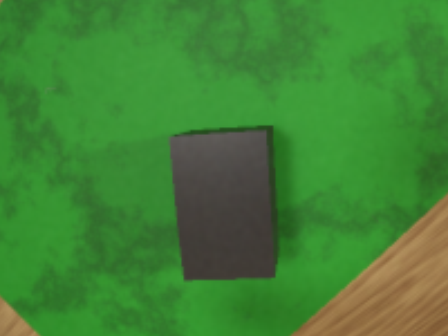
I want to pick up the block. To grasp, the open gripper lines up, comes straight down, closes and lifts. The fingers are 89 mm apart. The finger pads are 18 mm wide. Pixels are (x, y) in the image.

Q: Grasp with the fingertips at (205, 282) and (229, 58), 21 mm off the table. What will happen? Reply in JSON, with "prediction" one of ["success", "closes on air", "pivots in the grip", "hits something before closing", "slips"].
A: {"prediction": "success"}
